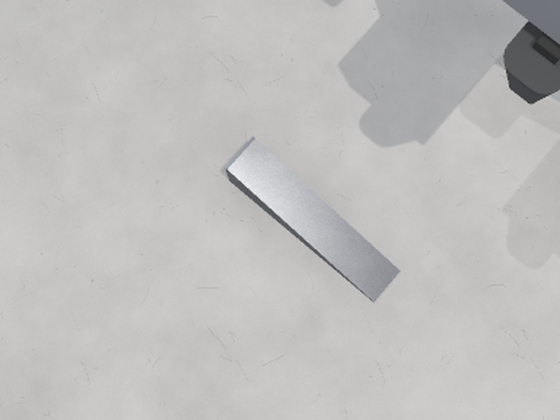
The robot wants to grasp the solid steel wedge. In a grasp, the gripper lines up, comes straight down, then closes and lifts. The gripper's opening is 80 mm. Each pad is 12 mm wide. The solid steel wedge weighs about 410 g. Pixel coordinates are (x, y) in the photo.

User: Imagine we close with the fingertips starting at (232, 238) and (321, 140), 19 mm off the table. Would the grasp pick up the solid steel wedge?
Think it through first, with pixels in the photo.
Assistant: Way in: clear.
The fingers overlap it by 8 mm from their tips.
Width at the pads: 24 mm
Once gripped, the pads press on it head-on.
Weight: about 410 g
Center of mass: (293, 205), 12 mm horizontally from the middle of where it's gripped
The pads can hold that.
Answer: Yes
